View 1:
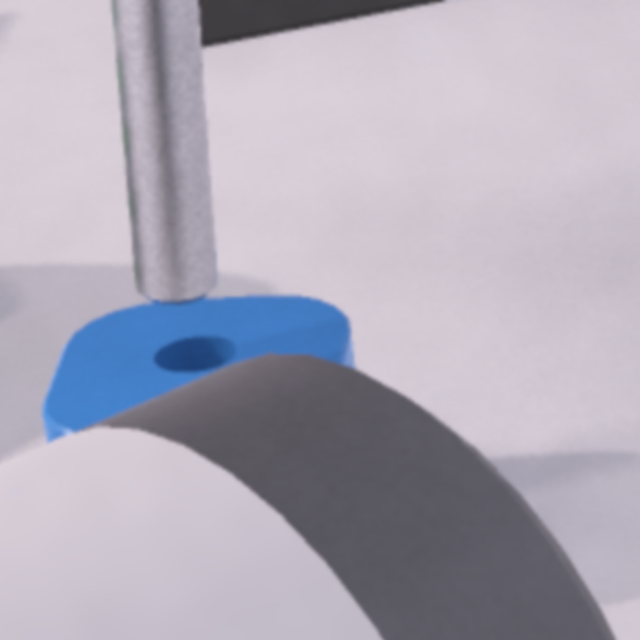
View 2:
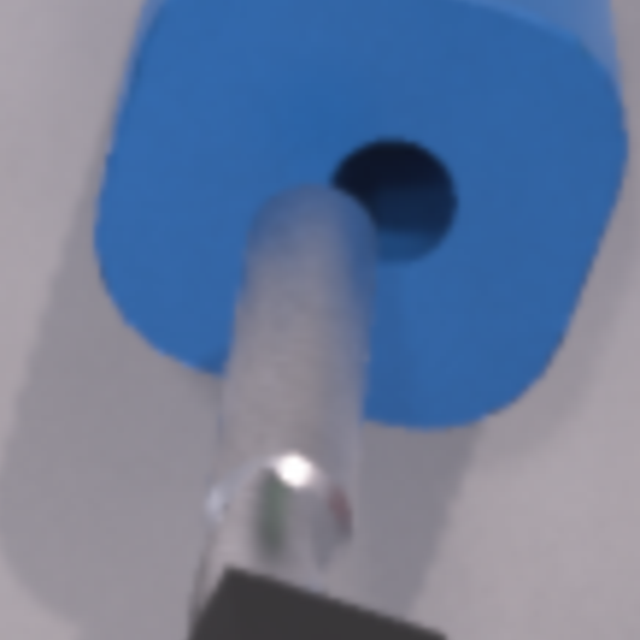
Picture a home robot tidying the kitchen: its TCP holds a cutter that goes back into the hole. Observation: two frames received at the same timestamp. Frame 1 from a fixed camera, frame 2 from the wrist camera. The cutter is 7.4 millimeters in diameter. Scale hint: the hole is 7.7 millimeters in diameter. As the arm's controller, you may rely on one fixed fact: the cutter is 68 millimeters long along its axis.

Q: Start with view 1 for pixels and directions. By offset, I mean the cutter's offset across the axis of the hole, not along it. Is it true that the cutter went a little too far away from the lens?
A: No

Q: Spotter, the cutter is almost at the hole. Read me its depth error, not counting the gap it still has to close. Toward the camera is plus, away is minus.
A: +4.5 mm

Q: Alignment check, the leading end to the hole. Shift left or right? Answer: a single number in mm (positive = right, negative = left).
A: 0.8

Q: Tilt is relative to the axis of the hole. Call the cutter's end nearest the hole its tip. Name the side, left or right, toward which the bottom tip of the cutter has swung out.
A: left

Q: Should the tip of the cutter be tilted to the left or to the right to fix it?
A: The tip should be tilted to the right.
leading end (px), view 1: (177, 290)
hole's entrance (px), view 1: (195, 354)
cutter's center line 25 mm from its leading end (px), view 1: (156, 22)
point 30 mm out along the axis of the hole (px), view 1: (152, 40)
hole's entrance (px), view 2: (391, 202)
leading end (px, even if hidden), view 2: (313, 240)
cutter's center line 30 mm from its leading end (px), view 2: (278, 525)
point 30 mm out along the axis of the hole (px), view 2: (385, 443)
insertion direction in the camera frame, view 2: [0.04, -0.61, 0.79]
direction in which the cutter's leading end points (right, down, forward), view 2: [0.07, -0.65, 0.76]
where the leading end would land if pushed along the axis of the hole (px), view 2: (317, 180)
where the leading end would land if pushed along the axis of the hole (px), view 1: (189, 375)
